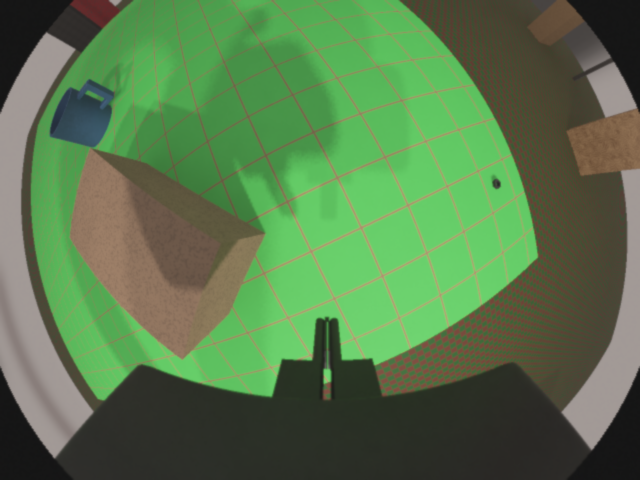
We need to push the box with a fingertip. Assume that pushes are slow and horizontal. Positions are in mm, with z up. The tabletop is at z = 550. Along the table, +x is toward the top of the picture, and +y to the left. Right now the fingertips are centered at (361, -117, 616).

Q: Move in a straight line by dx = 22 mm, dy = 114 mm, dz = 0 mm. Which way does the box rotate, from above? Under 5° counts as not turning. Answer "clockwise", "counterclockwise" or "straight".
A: clockwise

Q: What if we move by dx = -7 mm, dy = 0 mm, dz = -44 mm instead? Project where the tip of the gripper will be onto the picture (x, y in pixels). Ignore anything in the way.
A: (326, 307)

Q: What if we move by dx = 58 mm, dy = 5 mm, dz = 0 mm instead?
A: (317, 220)

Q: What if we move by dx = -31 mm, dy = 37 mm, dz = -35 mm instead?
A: (278, 337)

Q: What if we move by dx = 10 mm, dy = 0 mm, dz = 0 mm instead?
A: (327, 309)
